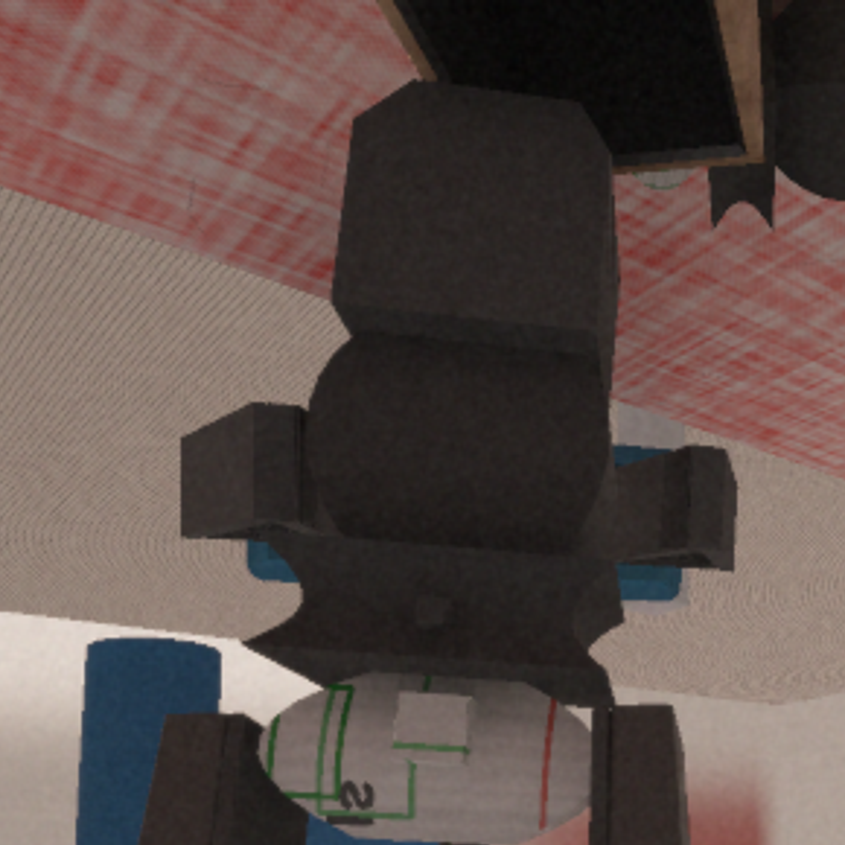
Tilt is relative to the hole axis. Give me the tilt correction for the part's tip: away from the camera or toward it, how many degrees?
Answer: Away from the camera, 2°

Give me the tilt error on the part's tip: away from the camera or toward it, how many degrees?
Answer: Toward the camera, 2°

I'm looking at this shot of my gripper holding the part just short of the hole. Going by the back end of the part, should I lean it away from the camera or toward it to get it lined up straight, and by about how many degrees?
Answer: Toward the camera, 2°

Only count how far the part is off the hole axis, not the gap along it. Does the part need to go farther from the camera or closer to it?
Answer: Closer to the camera, by 12 mm.

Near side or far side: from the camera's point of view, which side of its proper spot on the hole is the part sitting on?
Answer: Far side

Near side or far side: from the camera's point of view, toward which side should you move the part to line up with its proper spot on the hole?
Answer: Near side

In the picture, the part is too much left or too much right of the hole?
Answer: Too much left

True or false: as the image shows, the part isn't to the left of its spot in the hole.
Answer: False

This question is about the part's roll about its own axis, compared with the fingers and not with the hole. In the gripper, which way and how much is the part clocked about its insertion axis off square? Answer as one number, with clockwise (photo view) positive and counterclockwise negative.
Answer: 5°

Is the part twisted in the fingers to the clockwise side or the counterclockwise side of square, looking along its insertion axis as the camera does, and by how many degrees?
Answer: the clockwise side, 5 degrees

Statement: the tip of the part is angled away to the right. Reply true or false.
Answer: true

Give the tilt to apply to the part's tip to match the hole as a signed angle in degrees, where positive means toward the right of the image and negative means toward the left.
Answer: -5°

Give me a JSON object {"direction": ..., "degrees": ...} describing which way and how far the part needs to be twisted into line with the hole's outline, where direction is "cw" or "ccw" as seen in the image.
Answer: {"direction": "ccw", "degrees": 12}
